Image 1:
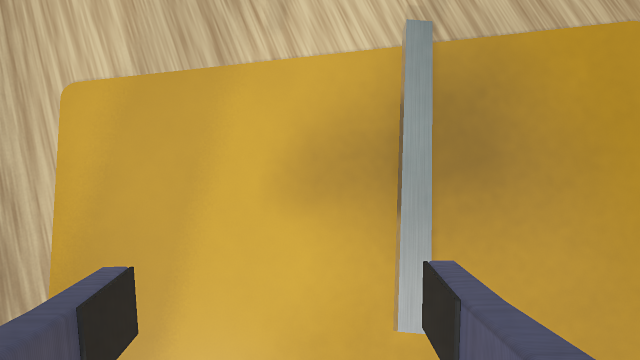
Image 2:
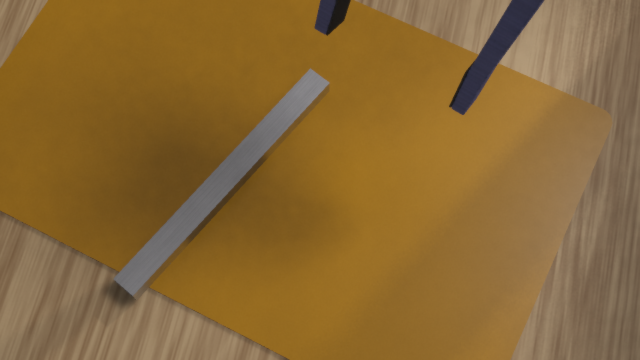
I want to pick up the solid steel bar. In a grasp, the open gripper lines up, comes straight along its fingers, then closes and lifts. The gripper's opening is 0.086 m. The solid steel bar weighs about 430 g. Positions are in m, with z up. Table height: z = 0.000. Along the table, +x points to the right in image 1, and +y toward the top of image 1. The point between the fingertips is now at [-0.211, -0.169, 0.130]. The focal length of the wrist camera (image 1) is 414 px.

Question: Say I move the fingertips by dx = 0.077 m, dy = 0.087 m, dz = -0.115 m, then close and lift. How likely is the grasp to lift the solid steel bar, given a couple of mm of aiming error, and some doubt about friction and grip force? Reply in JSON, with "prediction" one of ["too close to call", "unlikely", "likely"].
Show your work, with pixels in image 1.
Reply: Open fingertips: [351, 162] and [486, 160]
Their height above the table: 0.014 m
Way in: clear.
The fingers overlap it by 0.005 m from their tips.
Width at the pads: 0.019 m
Once gripped, the pads press on it about 10° from head-on.
Weight: about 430 g
Center of mass: [414, 161]
The pads can hold that.
Answer: {"prediction": "likely"}
